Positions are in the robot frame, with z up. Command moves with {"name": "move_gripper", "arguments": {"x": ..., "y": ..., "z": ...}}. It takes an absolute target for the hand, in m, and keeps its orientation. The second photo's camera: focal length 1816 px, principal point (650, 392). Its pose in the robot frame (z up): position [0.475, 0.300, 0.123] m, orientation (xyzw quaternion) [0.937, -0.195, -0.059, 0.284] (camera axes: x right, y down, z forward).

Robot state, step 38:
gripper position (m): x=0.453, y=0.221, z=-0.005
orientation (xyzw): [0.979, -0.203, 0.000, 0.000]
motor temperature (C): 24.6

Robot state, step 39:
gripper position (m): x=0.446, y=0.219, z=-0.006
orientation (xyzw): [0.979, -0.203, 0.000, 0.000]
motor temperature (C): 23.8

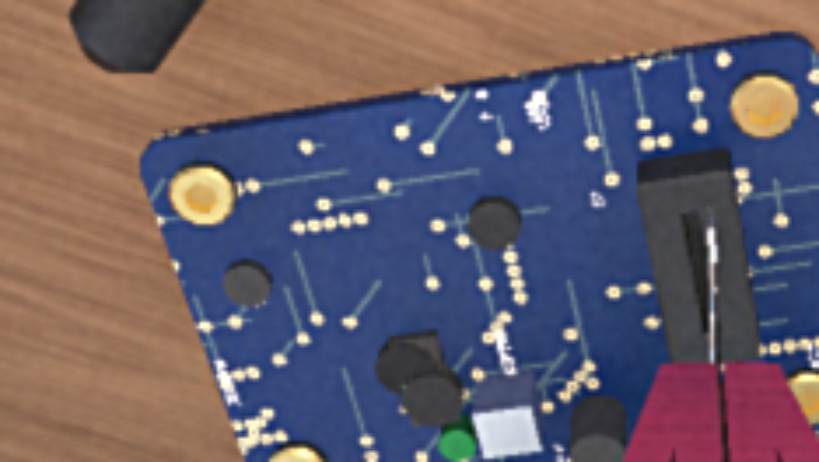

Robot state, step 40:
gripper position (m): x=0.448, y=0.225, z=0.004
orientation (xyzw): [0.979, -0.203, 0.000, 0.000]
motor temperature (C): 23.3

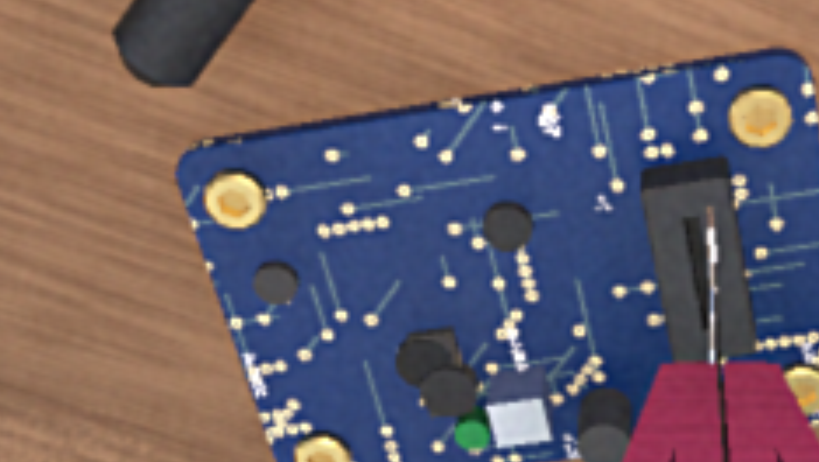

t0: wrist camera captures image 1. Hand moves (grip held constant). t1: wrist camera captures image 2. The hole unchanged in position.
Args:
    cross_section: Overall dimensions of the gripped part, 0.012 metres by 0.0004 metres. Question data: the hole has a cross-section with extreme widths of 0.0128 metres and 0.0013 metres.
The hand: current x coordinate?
0.448 m
